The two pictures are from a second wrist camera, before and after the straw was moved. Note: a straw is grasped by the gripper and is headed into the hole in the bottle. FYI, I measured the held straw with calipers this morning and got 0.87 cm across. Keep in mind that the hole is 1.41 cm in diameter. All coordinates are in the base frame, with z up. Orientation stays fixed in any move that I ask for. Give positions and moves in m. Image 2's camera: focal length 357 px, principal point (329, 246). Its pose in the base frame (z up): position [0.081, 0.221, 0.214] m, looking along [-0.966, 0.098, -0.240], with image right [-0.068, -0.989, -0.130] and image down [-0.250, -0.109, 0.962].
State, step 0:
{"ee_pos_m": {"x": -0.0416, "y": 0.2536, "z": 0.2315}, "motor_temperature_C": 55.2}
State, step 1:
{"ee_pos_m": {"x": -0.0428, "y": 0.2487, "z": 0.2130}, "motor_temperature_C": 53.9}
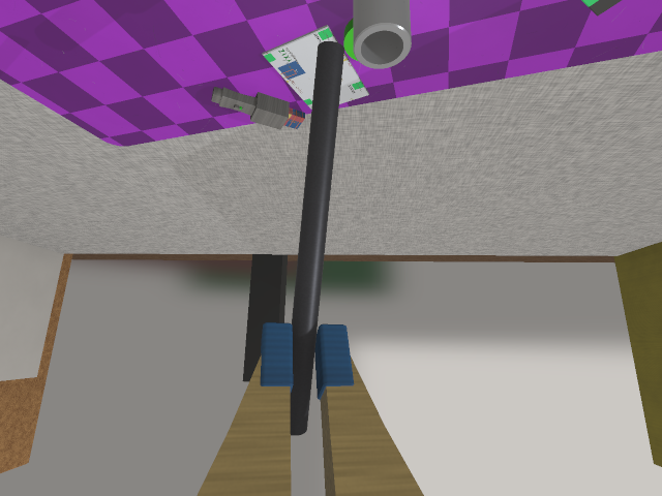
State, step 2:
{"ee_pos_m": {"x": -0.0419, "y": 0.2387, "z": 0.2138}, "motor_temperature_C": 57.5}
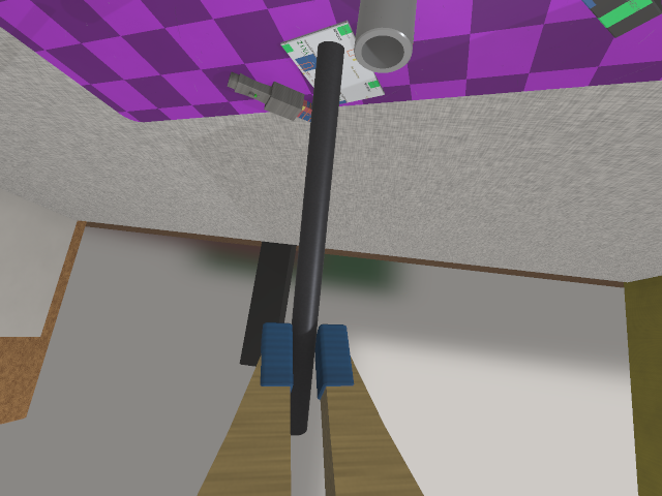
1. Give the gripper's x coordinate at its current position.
-0.0419 m
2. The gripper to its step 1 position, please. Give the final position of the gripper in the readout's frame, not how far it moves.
{"x": -0.0428, "y": 0.2487, "z": 0.2130}
